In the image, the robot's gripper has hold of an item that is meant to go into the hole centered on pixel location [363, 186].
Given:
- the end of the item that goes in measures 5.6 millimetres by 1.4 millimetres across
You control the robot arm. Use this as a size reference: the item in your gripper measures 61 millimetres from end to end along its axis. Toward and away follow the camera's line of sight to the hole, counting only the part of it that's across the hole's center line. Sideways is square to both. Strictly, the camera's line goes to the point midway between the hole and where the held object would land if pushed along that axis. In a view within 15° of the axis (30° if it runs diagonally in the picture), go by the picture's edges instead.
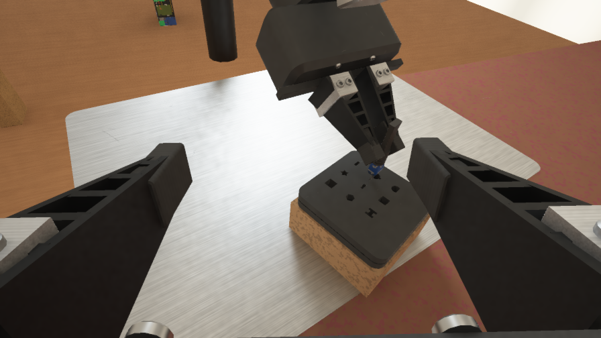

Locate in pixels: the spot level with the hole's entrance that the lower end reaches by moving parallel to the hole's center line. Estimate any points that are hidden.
(370, 180)
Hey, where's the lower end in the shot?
(370, 179)
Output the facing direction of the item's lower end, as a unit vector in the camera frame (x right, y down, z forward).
[-0.11, 0.68, 0.73]
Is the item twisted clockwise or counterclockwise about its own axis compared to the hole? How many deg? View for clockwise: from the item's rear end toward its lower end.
Can't tell exactly from this view: somewhere between 43° clockwise and 6° counterclockwise. A closer look or another angle would help.
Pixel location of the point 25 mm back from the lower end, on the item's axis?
(380, 158)
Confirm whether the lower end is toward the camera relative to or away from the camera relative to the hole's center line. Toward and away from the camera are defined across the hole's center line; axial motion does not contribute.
away
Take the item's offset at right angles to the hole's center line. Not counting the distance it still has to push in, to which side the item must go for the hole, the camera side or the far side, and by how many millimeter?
To the camera side, 9.8 mm.
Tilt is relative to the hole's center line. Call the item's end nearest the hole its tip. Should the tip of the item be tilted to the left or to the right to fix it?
The tip should be tilted to the right.
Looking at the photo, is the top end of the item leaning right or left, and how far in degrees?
Right, 3°
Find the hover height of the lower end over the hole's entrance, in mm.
1.4
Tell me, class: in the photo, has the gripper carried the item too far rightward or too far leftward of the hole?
It has carried it too far rightward.
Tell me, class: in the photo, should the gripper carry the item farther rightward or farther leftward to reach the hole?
It should carry it farther leftward.
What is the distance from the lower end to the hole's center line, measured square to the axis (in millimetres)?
10.5
